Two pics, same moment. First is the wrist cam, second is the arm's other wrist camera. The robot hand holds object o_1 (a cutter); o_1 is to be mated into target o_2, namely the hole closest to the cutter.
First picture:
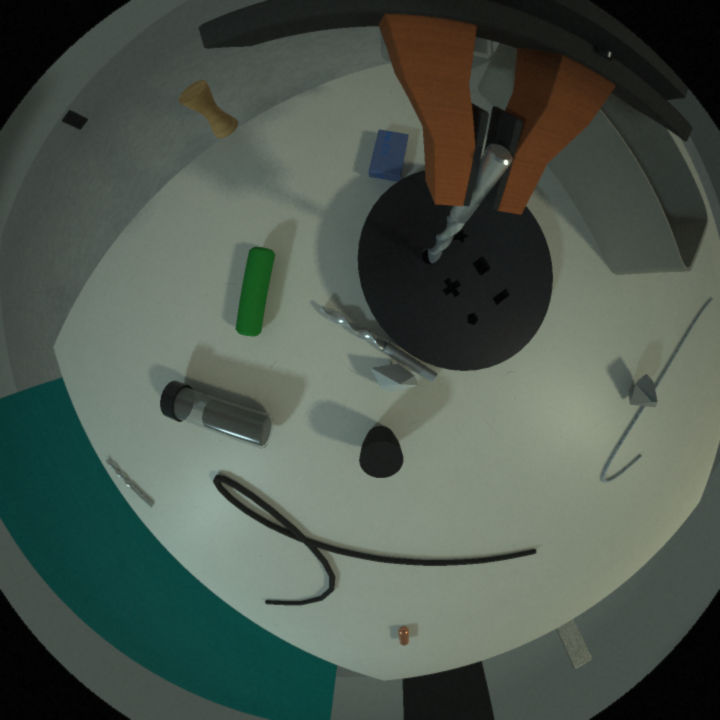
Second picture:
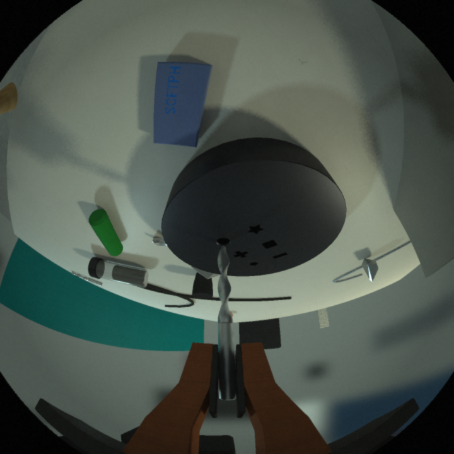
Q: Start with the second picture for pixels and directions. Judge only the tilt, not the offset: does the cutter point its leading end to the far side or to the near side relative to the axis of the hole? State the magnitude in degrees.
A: 9° to the far side

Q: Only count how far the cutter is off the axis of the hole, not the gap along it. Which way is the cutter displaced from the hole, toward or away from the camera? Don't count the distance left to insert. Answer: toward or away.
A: away

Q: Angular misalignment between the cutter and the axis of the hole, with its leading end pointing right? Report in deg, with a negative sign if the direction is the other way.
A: -1
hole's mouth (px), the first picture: (429, 256)
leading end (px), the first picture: (431, 257)
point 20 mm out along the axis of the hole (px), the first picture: (439, 246)
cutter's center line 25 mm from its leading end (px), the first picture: (446, 234)
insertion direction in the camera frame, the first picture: [0.05, -0.19, 0.98]
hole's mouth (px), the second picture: (223, 242)
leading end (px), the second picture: (223, 249)
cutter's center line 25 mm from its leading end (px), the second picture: (224, 292)
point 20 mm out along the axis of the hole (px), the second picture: (223, 277)
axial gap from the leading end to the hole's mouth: 3.8 mm
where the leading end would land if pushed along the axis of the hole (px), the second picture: (223, 243)
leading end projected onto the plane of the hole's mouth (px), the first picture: (429, 258)
